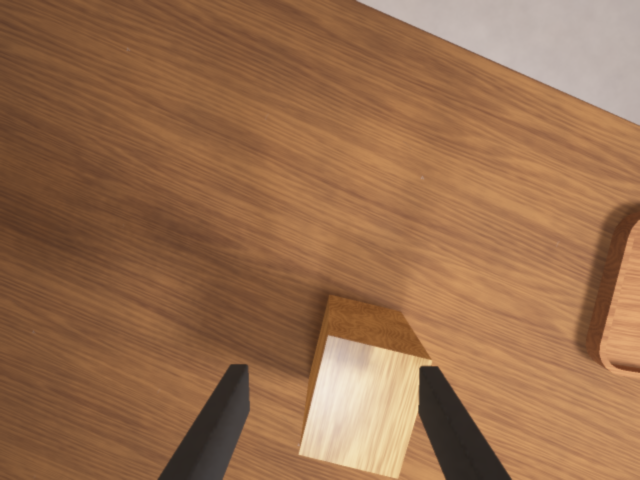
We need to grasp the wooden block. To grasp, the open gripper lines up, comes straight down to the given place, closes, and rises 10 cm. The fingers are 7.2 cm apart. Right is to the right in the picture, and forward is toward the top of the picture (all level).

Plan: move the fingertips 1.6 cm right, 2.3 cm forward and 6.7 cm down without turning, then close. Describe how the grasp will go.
A finger catches its edge, and pushes it aside.

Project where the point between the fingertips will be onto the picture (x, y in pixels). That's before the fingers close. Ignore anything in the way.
(358, 292)
